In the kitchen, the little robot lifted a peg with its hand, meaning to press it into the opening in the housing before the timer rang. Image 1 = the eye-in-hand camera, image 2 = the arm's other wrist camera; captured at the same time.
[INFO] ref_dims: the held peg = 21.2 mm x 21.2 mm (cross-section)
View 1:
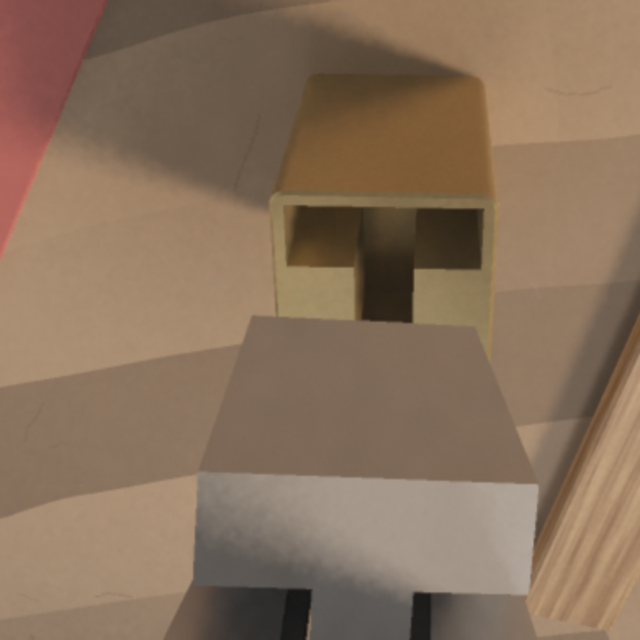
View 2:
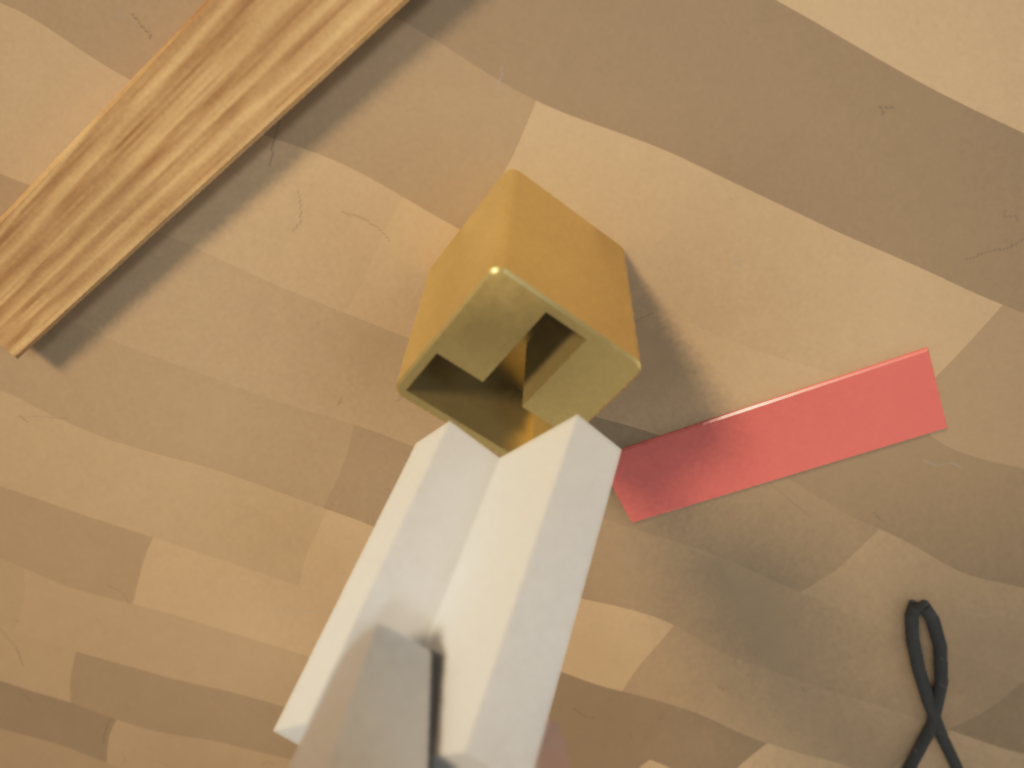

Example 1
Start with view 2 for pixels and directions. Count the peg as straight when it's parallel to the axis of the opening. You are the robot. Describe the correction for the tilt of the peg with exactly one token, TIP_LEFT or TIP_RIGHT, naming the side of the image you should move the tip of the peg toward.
TIP_LEFT
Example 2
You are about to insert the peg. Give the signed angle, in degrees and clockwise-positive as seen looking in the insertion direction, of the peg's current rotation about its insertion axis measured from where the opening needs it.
+4°
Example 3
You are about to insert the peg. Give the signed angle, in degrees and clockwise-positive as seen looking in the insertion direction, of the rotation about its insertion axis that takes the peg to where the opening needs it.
-4°
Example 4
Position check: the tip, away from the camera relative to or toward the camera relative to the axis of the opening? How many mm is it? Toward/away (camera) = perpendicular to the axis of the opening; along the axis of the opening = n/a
Toward, 1.7 mm
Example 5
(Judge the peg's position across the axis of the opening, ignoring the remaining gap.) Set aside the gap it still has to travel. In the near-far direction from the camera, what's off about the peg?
It's too near the camera.
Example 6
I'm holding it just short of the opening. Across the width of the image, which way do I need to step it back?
To the left.
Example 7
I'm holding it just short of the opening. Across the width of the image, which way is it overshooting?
To the right.
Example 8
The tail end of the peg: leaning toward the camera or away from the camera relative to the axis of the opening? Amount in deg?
Away, 13 degrees
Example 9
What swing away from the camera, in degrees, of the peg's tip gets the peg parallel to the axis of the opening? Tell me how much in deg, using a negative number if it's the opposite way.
+13
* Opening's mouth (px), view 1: [383, 291]
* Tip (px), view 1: [357, 427]
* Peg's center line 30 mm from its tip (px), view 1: [359, 599]
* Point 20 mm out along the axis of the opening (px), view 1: [374, 410]
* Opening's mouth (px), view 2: [516, 380]
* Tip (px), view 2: [537, 464]
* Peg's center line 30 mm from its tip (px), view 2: [443, 727]
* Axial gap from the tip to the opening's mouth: 18.8 mm
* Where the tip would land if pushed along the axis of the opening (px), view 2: [540, 371]
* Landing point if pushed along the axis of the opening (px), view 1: [368, 315]
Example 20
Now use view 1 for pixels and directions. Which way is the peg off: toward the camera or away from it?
Away from the camera, 3.3 mm.
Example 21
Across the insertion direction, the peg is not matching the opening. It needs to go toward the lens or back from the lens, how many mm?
Toward the lens, 3.3 mm.
